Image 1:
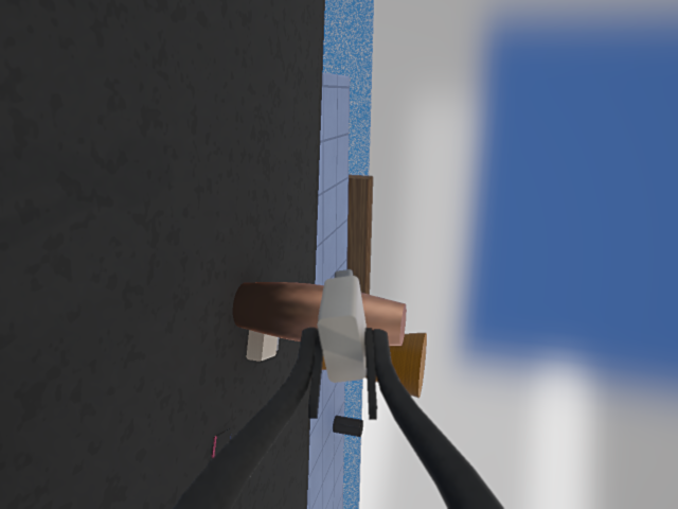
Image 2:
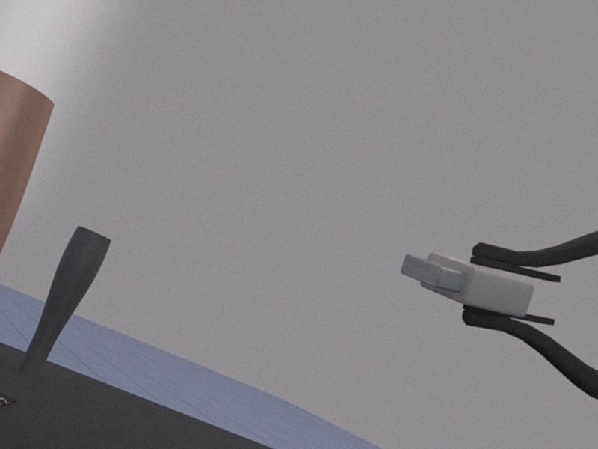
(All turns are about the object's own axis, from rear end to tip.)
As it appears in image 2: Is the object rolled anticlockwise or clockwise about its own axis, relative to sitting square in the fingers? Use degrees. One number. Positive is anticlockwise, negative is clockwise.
-10
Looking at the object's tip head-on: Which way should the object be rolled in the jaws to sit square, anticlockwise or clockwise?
anticlockwise
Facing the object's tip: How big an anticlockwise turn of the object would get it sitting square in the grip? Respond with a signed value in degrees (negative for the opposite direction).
10
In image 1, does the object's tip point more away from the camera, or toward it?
away
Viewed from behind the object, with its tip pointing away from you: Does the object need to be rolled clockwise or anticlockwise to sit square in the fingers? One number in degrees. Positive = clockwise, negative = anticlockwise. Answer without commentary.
10
